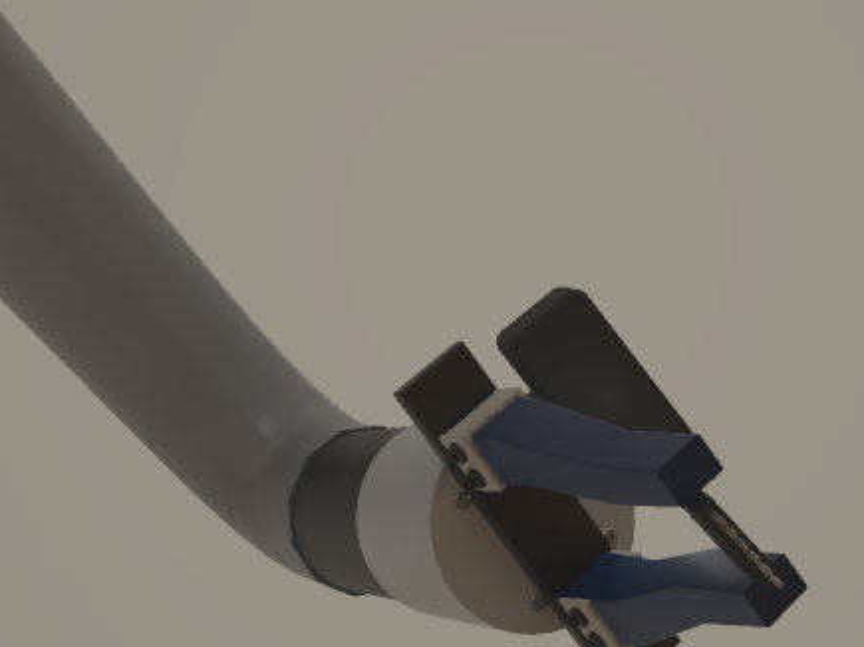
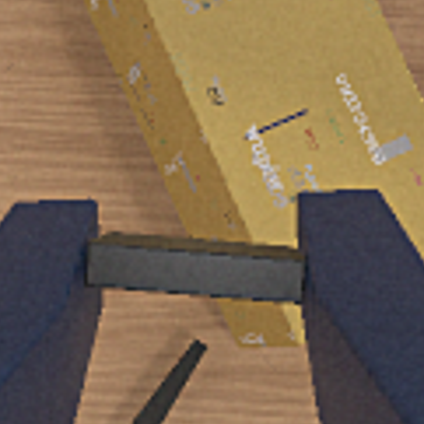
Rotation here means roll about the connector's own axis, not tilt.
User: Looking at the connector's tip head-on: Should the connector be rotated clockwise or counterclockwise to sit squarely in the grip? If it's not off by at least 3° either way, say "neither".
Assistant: clockwise
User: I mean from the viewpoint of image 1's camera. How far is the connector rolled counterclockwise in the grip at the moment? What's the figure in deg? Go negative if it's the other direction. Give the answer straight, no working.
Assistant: 7
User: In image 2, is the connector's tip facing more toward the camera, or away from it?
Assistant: away
